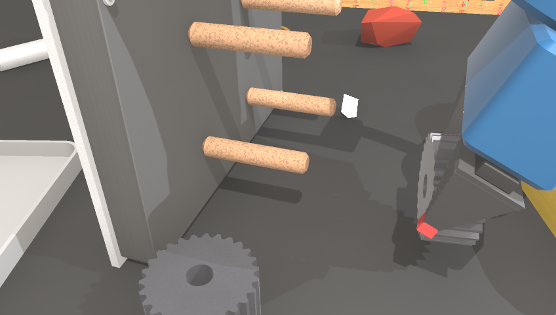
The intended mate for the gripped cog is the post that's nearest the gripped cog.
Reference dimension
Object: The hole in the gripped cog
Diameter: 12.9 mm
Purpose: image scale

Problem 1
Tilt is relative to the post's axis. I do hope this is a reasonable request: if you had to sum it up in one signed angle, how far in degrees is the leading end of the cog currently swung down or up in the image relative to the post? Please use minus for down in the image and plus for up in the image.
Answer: -5°
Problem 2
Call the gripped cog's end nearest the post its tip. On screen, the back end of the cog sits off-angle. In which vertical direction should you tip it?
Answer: Down
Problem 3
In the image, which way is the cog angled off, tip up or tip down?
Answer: Tip down
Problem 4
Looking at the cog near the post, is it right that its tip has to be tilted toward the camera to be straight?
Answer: No
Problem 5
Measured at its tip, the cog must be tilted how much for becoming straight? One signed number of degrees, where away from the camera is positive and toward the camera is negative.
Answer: +6°
